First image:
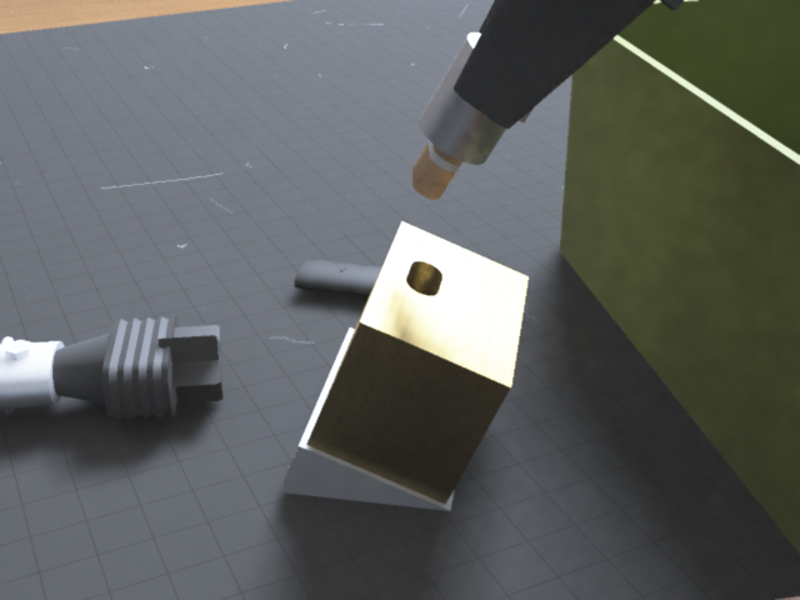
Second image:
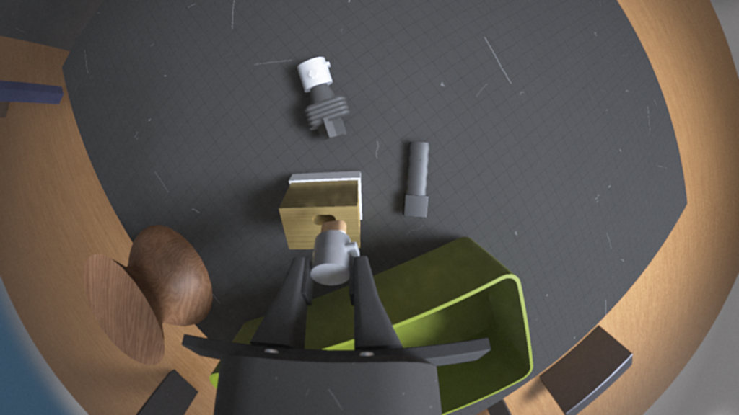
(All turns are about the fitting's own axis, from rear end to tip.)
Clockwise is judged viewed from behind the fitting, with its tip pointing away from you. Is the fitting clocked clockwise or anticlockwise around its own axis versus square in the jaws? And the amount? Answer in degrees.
10° anticlockwise
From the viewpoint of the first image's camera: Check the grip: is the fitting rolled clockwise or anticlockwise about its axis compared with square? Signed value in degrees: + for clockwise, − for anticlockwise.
-10
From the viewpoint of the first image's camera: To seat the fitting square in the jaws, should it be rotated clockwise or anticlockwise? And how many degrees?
10° clockwise
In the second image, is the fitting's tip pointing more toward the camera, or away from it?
away
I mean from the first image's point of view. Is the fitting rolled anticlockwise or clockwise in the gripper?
anticlockwise
